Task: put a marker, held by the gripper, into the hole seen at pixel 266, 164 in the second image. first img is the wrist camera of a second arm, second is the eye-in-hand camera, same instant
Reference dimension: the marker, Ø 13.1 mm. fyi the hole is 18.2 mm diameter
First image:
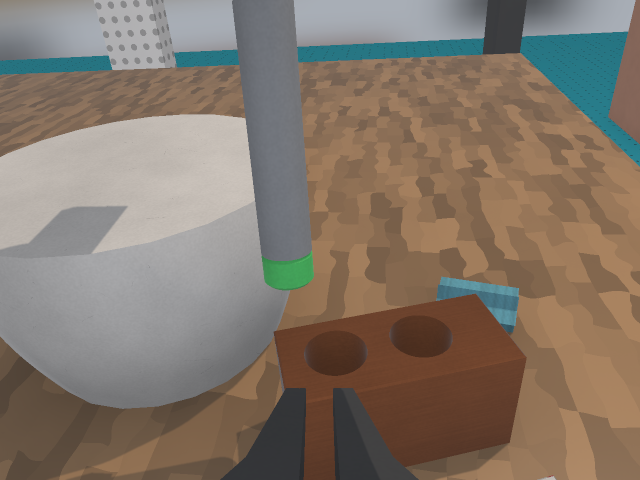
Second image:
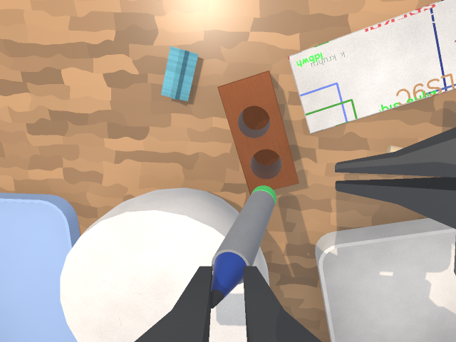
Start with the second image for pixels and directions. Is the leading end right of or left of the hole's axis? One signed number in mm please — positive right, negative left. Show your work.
Leading end at x=264, y=196, hole at x=266, y=164
Gap along the axis ≈ 24.9 mm
Pushed straight in, it lands at x=264, y=182
Its miss has a component of 0.6 px left
Scale that way ≈ 1.71 px/mm
Offset = 0.6 / 1.71 = 0.4 mm
=> -0.4
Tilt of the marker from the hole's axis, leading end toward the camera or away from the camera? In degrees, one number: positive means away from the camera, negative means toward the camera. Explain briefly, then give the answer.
Leading end at x=264, y=196
50 mm back along its center line: x=242, y=242
If it were straight, that would be at x=262, y=243
The difference has a component of 1.4 px away from the camera
At about 2.42 px/mm, that's 1.4 / 2.42 = 0.6 mm
Its back end leans asin(0.6 / 50) = 1° that way, so its leading end points toward the camera
=> -1
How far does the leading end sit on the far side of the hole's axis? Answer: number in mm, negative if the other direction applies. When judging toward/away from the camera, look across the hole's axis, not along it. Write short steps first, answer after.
The second image: leading end at x=264, y=196, hole at x=266, y=164
The first image: leading end at x=289, y=280, hole at x=335, y=351
Let g be the gap along the axis, d the offset away from the second image's camera, and s the offset to the right in the second image
s ≈ -0.3 mm
In the second image it looks 16.8 mm out along the axis: 0.25 g + 0.97 d = 16.8
In the first image it looks 19.1 mm out along the axis: 0.72 g + 0.08 d - 0.69 s = 19.1
Solving: g = 25.0 mm, d = 10.9 mm
=> 10.9
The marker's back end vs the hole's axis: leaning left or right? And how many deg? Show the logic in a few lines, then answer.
Leading end at x=264, y=196
50 mm back along its center line: x=242, y=242
If it were straight, that would be at x=262, y=243
The difference has a component of 20.2 px left
At about 2.69 px/mm, that's 20.2 / 2.69 = 7.5 mm
Its back end leans asin(7.5 / 50) = 9° that way, so its leading end points right
=> left, 9°
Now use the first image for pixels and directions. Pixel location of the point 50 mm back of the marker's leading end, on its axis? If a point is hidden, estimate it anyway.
x=270, y=82
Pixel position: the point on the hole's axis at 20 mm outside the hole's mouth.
x=332, y=296
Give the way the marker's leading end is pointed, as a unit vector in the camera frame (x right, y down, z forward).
[0.06, 0.92, 0.38]
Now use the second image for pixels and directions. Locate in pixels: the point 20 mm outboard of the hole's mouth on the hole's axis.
x=265, y=173
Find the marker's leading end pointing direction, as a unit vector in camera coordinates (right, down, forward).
[0.27, -0.27, 0.92]
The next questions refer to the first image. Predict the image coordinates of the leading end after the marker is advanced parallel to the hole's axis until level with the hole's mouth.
x=297, y=350
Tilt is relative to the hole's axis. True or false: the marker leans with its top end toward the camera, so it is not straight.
False
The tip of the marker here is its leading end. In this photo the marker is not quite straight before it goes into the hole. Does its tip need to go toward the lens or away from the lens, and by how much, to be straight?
Away from the lens, 9°
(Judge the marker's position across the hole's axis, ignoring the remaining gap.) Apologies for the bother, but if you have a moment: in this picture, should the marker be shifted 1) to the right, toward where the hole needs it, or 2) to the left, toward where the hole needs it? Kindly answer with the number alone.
1
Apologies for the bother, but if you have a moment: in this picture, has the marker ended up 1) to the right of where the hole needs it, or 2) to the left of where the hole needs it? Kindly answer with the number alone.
2
